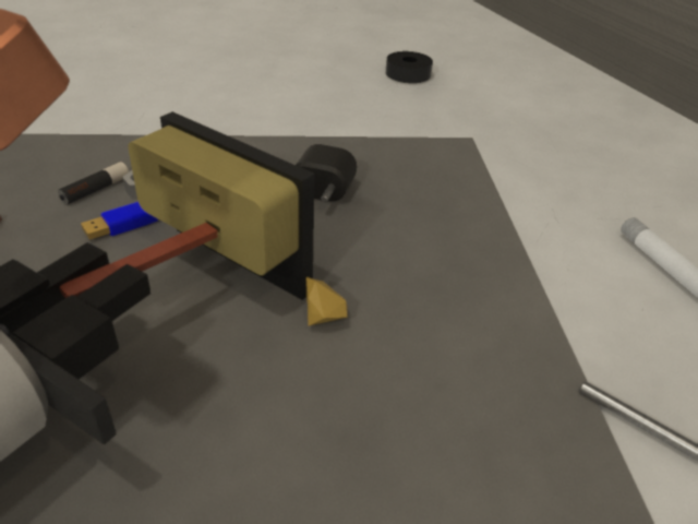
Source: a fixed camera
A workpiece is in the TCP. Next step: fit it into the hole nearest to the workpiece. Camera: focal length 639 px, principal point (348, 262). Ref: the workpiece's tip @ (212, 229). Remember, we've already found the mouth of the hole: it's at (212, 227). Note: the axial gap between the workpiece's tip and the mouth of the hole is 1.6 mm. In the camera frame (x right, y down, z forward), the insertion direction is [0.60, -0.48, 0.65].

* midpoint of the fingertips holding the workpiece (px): (120, 266)
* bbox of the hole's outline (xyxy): [205, 220, 220, 234]
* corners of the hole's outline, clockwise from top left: (205, 220), (219, 227), (220, 234), (206, 227)
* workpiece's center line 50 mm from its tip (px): (115, 272)
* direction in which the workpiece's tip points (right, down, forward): [0.70, -0.40, 0.60]
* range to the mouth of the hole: 31.0 cm
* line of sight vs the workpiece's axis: 62.7 degrees
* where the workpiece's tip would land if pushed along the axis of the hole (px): (214, 228)
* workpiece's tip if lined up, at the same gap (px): (210, 228)

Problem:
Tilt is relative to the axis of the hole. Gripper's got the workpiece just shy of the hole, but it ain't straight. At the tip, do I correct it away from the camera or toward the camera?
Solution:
Away

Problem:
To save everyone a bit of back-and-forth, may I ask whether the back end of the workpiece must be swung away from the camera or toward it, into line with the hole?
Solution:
Toward

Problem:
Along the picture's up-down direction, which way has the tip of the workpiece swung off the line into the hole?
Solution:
Downward

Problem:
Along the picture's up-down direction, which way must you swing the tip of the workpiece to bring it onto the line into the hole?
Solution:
Upward

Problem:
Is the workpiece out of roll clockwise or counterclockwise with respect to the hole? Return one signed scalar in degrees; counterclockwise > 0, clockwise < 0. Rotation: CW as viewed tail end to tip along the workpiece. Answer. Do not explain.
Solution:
0.0

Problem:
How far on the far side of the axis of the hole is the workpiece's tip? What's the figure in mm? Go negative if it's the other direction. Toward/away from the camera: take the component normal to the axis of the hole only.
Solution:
-1.0
